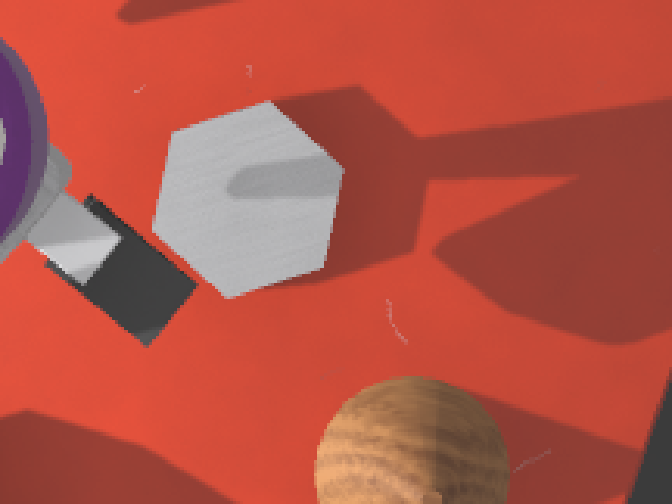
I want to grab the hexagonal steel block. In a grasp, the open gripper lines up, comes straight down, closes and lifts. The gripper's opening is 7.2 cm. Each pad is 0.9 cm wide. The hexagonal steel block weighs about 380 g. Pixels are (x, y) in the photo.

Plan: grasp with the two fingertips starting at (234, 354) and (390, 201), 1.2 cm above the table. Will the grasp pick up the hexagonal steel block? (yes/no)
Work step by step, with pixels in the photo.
Way in: clear.
The fingers overlap it by 0.5 cm from their tips.
They only catch its edge, so the first finger pushes it aside.
Answer: no
